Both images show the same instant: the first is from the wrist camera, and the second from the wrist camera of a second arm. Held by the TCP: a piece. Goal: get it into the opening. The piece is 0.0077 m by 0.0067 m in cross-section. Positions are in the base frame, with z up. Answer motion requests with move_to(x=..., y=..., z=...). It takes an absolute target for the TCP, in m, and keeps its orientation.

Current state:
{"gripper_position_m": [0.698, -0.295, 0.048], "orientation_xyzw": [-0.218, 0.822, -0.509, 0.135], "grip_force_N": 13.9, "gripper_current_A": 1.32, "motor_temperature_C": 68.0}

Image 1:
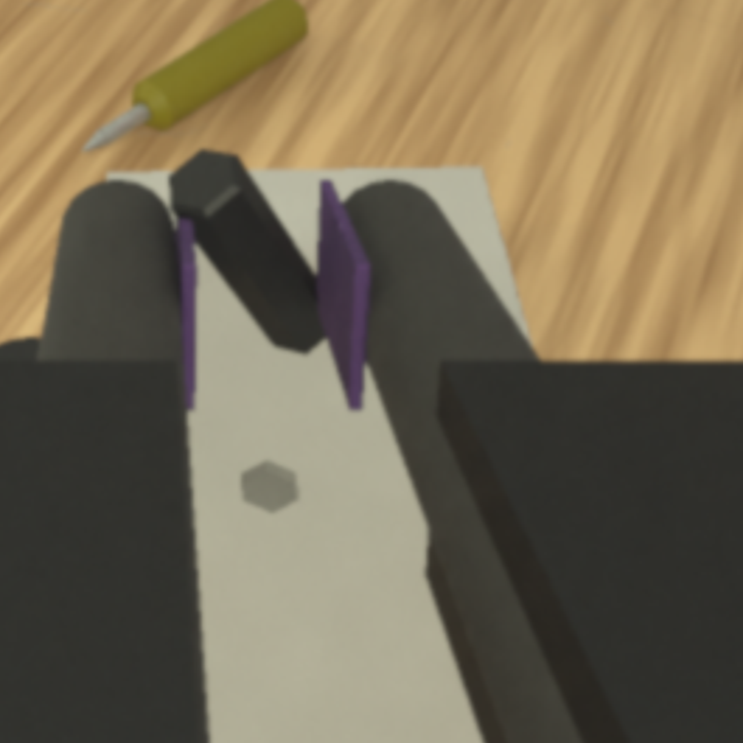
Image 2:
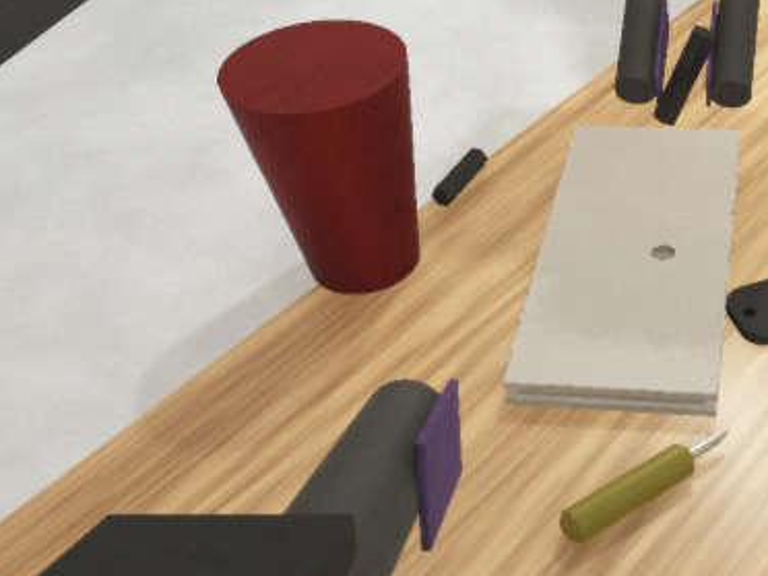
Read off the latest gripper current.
1.32 A

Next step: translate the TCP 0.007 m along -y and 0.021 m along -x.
move_to(x=0.677, y=-0.302, z=0.048)

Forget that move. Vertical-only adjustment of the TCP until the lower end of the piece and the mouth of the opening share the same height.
move_to(x=0.698, y=-0.295, z=0.007)
